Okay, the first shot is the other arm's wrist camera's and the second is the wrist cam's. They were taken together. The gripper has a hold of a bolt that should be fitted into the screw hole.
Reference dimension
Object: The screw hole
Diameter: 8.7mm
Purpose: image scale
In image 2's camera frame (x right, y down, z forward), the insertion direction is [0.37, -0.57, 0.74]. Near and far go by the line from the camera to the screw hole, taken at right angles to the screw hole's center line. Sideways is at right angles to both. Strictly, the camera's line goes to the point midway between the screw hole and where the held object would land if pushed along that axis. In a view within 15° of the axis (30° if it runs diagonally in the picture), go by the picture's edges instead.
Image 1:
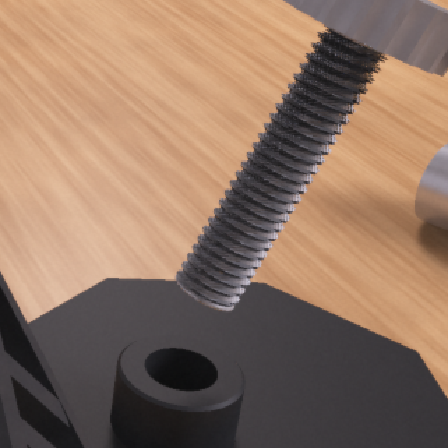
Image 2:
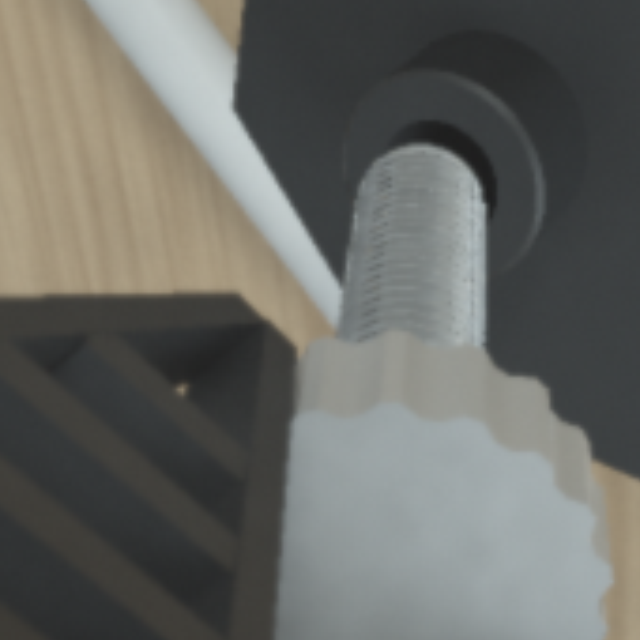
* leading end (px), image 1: [203, 293]
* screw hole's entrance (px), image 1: [181, 368]
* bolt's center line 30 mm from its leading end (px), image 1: [337, 70]
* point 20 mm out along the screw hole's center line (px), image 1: [203, 224]
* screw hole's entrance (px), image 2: [439, 182]
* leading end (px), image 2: [420, 202]
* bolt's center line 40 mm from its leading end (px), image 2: [388, 591]
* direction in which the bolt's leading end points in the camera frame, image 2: [-0.02, -0.61, 0.79]
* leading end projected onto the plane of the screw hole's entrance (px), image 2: [476, 152]
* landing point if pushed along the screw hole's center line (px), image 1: [193, 353]

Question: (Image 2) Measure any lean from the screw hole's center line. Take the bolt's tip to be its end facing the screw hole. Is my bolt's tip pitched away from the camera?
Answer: Yes.

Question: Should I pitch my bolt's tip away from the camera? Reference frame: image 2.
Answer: No.

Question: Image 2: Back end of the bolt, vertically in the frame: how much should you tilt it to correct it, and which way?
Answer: 16°, up

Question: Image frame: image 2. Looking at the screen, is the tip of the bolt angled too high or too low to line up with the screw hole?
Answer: Too high

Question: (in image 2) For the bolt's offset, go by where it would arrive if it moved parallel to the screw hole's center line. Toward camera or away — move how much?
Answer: 3.8 mm away from the camera.

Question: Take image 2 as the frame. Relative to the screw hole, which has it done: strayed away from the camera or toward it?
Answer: toward

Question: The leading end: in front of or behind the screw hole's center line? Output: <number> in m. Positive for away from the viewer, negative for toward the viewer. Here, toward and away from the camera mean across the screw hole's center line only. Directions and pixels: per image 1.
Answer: 0.0036

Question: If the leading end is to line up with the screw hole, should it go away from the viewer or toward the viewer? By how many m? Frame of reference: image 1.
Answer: toward, 0.0036 m

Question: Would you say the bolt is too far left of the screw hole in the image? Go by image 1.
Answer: No

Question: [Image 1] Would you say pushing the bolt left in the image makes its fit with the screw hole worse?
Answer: No
